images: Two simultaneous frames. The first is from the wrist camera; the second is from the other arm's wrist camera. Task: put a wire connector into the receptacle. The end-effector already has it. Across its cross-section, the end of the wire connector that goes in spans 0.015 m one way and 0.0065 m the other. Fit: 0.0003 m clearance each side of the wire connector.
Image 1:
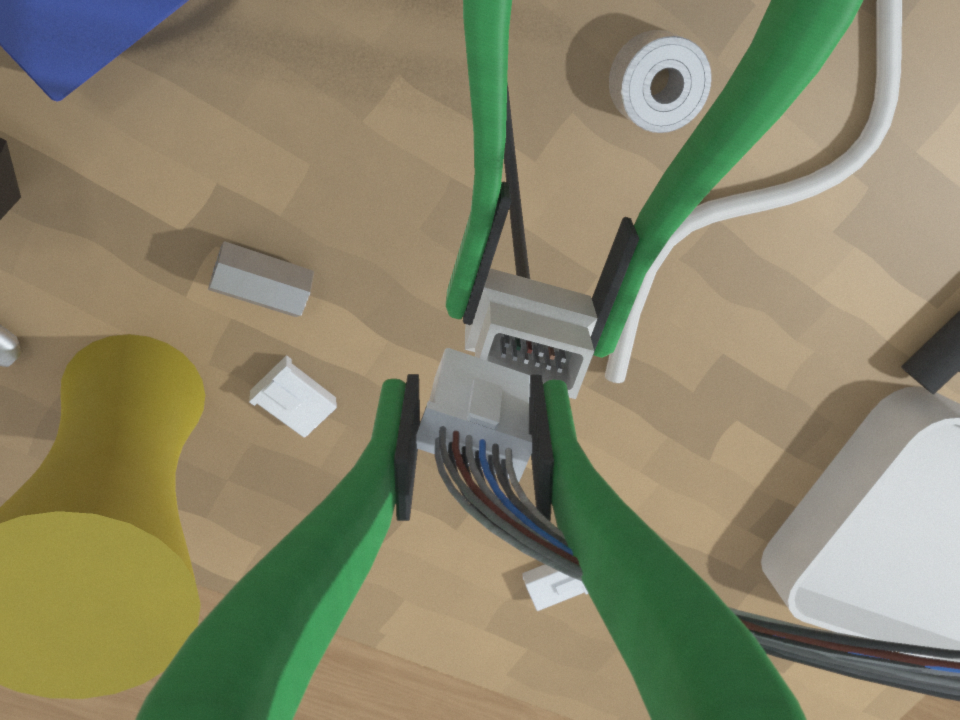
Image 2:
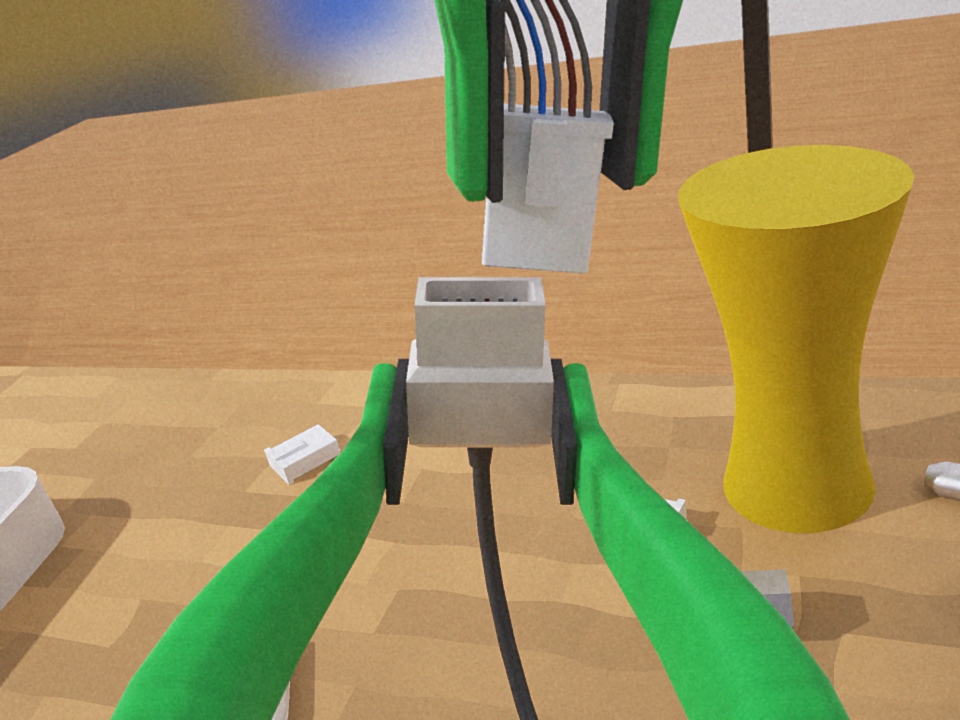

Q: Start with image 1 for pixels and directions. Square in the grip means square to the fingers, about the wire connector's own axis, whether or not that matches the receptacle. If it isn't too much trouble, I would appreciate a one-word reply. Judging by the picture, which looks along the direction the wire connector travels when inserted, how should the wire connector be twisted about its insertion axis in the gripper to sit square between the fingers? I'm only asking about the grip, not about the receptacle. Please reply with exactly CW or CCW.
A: CCW

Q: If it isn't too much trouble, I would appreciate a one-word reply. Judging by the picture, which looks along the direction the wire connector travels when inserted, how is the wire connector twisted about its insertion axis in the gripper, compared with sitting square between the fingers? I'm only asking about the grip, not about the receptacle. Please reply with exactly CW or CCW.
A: CW

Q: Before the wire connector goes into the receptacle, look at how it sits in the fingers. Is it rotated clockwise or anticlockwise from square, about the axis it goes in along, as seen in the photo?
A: It's rotated clockwise from square.

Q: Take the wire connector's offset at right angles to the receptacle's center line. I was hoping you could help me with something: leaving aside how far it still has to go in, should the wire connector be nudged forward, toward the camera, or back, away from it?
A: forward

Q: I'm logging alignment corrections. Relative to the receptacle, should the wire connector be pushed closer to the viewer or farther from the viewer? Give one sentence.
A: It should be pushed closer to the viewer.

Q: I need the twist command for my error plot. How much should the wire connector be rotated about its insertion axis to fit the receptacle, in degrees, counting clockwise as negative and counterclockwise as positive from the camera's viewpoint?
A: 3°

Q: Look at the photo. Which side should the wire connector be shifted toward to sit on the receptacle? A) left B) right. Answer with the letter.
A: B

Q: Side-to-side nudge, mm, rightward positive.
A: 8.7 mm

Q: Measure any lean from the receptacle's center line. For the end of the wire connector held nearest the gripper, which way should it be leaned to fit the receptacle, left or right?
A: right

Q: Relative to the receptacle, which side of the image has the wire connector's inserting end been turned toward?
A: Right
